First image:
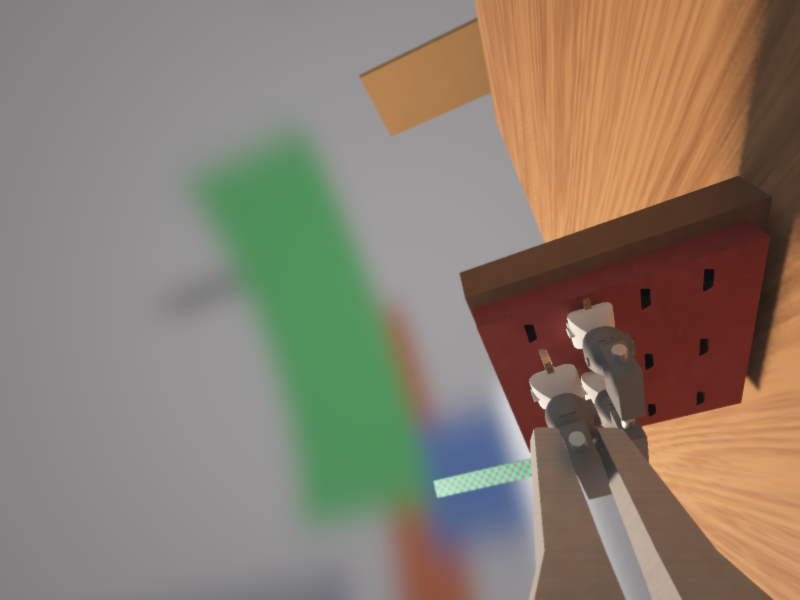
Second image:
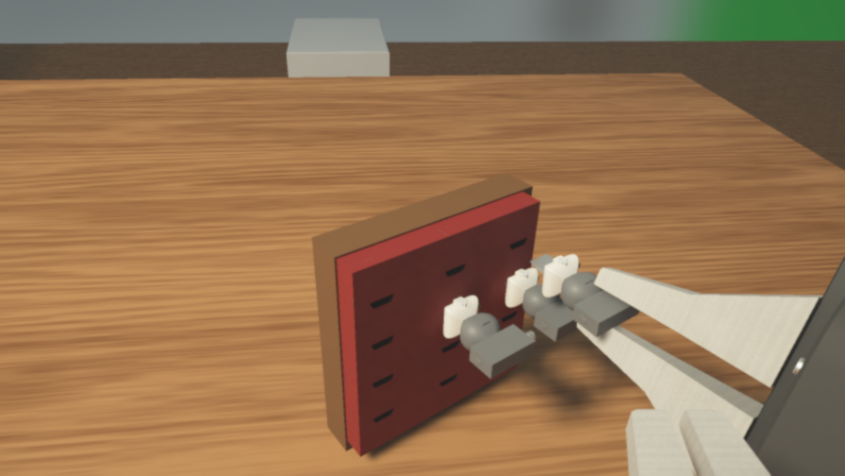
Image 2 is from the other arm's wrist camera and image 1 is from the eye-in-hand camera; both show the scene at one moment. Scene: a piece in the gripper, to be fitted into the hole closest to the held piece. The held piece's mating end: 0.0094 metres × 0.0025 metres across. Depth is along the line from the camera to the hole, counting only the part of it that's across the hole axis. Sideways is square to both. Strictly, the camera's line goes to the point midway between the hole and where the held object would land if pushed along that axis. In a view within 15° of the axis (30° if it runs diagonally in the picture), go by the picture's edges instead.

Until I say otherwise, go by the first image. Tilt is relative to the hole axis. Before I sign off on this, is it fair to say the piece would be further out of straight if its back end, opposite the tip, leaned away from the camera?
Yes

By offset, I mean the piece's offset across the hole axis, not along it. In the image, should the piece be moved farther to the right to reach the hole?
No

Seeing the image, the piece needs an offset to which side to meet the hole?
The left
